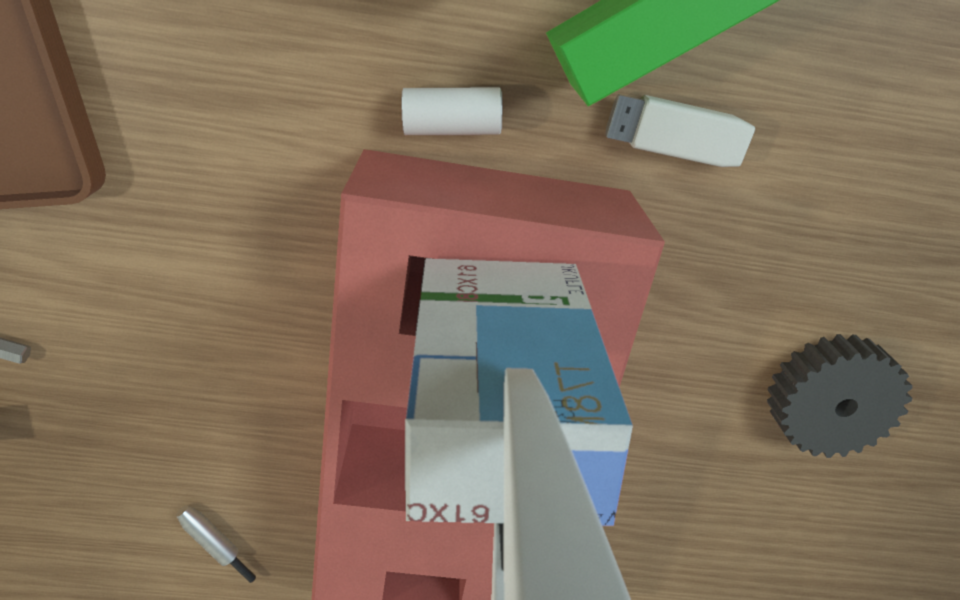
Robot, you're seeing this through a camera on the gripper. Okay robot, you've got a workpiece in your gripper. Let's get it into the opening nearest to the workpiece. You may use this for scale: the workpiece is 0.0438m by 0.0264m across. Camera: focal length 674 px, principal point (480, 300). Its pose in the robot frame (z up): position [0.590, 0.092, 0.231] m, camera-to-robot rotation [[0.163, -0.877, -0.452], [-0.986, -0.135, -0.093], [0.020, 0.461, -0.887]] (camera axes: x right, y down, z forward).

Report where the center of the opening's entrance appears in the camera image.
(476, 305)
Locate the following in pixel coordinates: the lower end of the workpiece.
(498, 299)
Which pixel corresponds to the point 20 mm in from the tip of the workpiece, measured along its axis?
(501, 333)
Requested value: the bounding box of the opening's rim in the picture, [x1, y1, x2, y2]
[398, 255, 556, 352]
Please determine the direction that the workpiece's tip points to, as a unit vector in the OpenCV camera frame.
[-0.02, -0.46, 0.89]
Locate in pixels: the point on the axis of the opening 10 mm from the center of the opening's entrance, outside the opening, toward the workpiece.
(476, 321)
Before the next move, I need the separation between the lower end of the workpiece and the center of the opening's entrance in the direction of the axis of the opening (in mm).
1.8
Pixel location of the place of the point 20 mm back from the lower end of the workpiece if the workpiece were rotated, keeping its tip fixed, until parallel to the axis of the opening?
(501, 333)
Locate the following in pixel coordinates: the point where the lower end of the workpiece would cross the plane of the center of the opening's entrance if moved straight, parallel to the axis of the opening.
(497, 297)
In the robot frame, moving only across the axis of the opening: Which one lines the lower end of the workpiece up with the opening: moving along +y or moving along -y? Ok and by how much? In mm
6.1 mm +y
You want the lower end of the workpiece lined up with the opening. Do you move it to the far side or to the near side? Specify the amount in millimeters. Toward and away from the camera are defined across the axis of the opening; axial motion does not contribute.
2.4 mm to the far side
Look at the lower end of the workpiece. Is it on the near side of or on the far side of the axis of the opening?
near side
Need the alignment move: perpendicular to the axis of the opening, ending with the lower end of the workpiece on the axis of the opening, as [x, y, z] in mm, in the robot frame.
[-3.8, 6.1, 0.0]
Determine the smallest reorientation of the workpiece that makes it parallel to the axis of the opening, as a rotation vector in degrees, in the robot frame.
[0, 0, 0]
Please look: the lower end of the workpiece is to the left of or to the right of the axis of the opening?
right
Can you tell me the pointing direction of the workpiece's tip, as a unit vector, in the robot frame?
[0.00, 0.00, -1.00]
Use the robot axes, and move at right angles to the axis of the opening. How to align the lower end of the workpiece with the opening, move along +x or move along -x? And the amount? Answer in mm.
3.8 mm -x
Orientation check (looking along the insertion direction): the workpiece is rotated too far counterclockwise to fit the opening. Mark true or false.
True
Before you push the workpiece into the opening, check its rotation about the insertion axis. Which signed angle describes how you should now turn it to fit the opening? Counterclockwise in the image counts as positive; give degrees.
-7°
